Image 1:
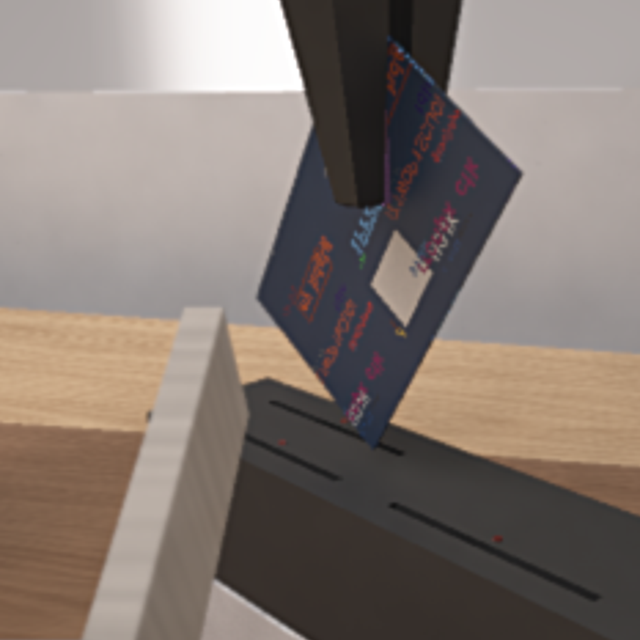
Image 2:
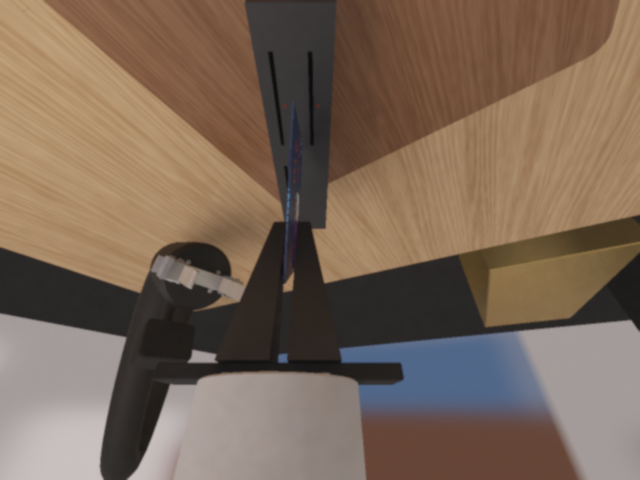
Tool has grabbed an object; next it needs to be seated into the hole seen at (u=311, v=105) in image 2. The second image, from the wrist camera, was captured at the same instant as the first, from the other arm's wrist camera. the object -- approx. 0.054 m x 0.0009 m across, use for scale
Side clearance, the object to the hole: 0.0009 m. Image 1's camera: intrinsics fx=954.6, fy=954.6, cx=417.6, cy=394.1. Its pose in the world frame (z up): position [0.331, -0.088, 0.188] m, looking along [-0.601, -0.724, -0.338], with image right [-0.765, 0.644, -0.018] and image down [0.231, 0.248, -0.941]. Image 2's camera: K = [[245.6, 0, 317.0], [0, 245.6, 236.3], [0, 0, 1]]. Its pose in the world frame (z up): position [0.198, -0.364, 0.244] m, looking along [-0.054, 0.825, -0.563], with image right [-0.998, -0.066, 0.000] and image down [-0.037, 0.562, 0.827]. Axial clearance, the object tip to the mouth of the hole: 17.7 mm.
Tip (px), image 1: (313, 371)
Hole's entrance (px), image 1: (332, 426)
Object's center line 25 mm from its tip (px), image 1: (341, 303)
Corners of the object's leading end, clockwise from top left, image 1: (258, 301), (261, 301), (372, 445), (369, 446)
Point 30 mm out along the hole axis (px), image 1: (326, 317)
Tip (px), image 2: (298, 126)
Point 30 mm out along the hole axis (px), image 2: (310, 135)
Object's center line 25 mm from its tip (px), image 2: (296, 169)
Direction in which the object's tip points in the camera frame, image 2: [0.05, -1.00, -0.01]
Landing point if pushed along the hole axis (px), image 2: (299, 109)
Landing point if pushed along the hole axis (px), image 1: (316, 435)
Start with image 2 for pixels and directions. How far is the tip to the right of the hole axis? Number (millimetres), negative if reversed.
-6.9
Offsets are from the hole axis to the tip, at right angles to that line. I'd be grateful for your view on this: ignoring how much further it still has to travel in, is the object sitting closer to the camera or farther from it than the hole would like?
farther
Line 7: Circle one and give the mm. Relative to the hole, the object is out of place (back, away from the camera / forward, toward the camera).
Back, away from the camera, 3.0 mm
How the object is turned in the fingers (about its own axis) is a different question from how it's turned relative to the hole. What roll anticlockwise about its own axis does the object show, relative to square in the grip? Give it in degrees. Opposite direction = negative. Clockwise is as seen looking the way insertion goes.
1
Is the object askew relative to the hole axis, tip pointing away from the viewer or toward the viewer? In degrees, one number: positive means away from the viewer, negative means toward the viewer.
-35
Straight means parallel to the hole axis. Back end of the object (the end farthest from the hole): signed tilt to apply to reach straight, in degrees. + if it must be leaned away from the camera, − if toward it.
-35°
